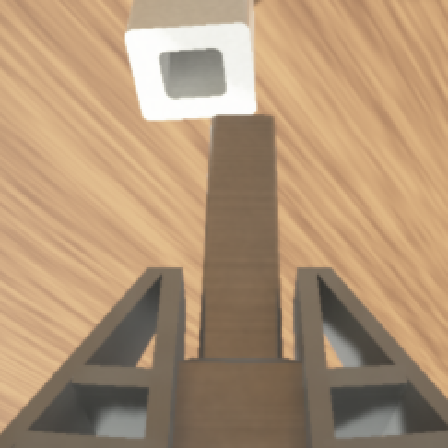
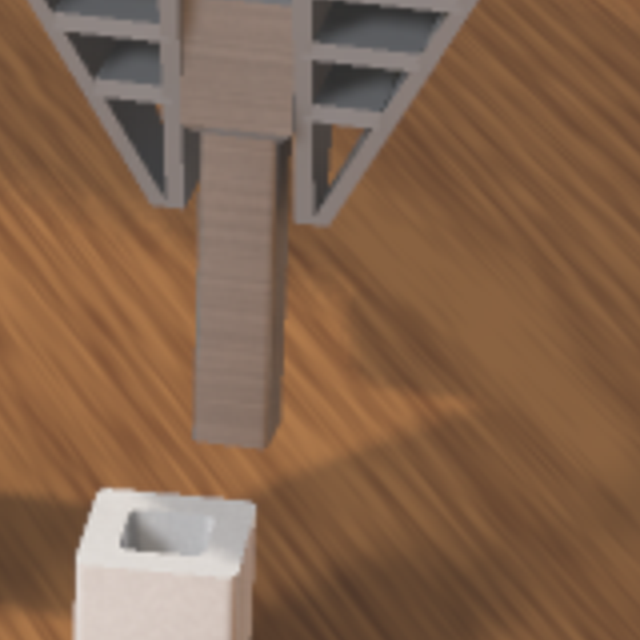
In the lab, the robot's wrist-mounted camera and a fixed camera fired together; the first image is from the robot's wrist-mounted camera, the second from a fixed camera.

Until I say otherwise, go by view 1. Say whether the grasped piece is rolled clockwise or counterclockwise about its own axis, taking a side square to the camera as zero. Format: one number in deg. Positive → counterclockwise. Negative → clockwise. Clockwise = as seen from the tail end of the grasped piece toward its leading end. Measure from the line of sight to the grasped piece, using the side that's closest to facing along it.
0.2
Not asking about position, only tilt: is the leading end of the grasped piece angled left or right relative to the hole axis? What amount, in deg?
0.6° right
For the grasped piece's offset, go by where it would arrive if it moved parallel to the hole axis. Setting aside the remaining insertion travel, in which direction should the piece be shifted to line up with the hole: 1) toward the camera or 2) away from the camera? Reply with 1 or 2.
2
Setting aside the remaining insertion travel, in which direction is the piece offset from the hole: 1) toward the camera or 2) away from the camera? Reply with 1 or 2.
1
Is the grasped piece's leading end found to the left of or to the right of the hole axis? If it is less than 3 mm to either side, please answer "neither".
right
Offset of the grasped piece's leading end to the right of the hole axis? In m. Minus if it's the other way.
0.006
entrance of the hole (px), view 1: (193, 74)
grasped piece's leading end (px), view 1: (242, 137)
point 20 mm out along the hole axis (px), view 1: (184, 198)
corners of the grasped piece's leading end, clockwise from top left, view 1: (210, 114), (275, 114), (273, 159), (212, 159)
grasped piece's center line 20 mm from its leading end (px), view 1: (241, 284)
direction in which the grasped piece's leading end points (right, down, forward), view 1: [0.01, -0.65, 0.76]
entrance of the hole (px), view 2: (166, 532)
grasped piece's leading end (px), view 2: (237, 429)
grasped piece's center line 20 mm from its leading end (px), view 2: (243, 227)
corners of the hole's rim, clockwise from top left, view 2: (130, 508), (215, 516), (204, 557), (117, 549)
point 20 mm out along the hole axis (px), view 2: (171, 339)
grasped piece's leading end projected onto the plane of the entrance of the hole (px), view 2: (233, 538)
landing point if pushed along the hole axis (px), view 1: (242, 71)
